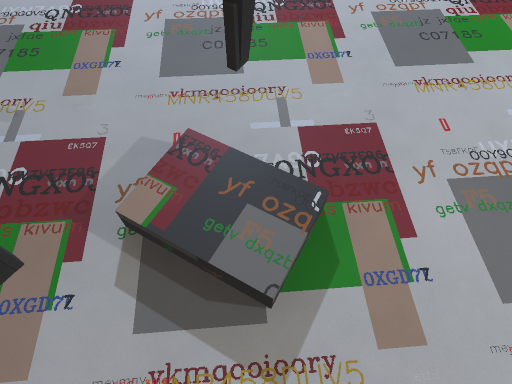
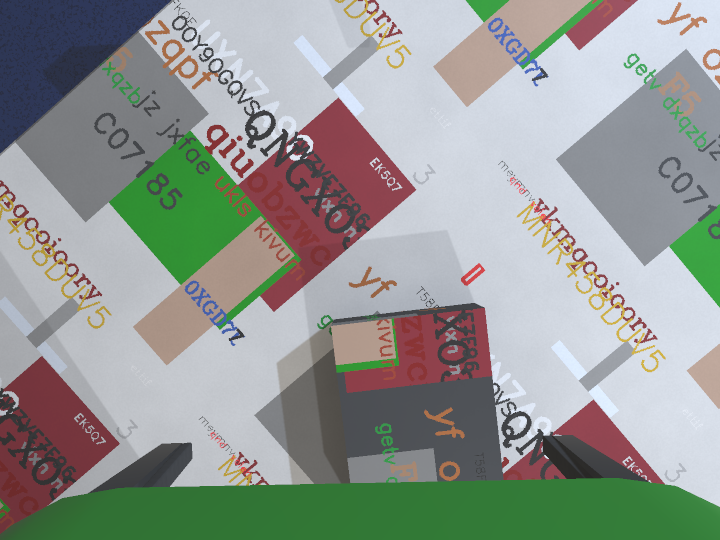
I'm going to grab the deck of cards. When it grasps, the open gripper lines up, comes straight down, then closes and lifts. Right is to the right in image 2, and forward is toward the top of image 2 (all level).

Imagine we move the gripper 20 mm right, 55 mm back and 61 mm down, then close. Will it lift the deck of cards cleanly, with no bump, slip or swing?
No.

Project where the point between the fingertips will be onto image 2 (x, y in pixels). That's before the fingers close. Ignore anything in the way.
[414, 514]

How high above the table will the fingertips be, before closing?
5 mm

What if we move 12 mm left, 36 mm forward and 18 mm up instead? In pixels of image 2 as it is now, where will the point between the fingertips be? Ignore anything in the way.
[316, 326]
